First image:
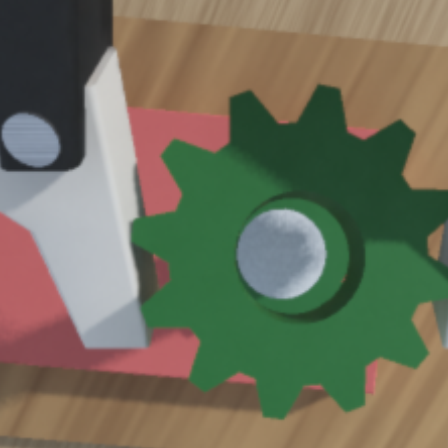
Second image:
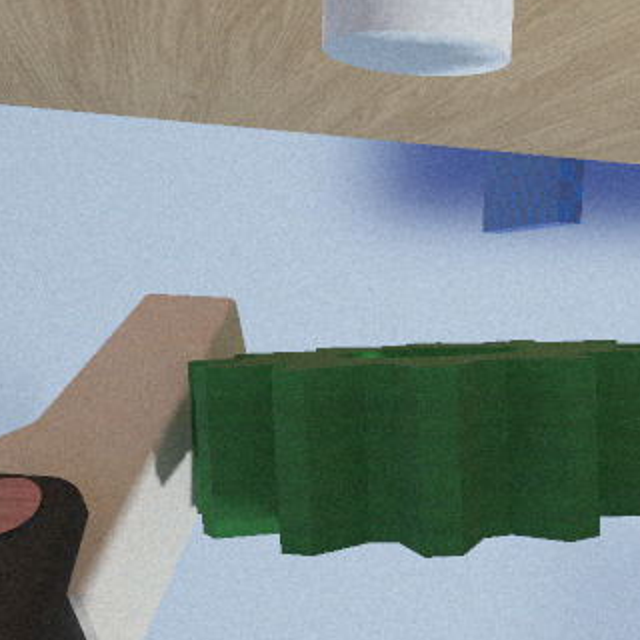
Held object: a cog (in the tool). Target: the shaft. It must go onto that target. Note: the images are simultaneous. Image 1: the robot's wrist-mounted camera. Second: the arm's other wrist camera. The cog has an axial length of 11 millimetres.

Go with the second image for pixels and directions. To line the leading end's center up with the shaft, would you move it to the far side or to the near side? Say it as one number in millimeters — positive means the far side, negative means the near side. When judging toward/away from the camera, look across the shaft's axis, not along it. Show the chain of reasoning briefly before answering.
Leading end at (430, 351), shaft at (416, 55)
Gap along the axis ≈ 20.8 mm
Pushed straight on, it lands at (441, 55)
Its miss has a component of 0.9 px to the near side
Scale that way ≈ 3.32 px/mm
Offset = 0.9 / 3.32 = 0.3 mm
=> 0.3
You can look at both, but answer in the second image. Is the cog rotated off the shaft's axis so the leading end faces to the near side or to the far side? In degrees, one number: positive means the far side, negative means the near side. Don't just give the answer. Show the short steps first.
If it were straight, the cog would be seen about 93° from end-on
It's seen about 93° from end-on
Its tail end leans 93 - 93 = 0°
=> 0
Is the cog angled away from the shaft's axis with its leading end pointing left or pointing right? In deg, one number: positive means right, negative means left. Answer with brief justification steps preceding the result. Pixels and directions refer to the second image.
Leading end at (430, 351)
10 mm back along its center line: (435, 488)
If it were straight, that would be at (424, 488)
The difference has a component of 10.9 px right
At about 13.72 px/mm, that's 10.9 / 13.72 = 0.8 mm
Its tail end leans asin(0.8 / 10) = 5° that way, so its leading end points left
=> -5
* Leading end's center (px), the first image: (292, 256)
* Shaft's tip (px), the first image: (281, 254)
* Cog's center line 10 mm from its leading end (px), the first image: (299, 258)
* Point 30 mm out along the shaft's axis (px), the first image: (274, 258)
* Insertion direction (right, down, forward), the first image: [0.00, -0.17, 0.99]
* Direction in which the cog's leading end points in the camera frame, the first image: [-0.08, -0.16, 0.98]
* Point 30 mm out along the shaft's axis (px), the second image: (401, 476)
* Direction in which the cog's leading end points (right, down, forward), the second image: [-0.04, -1.00, -0.09]
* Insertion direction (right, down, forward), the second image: [0.04, -0.99, -0.10]
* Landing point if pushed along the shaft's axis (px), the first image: (293, 254)
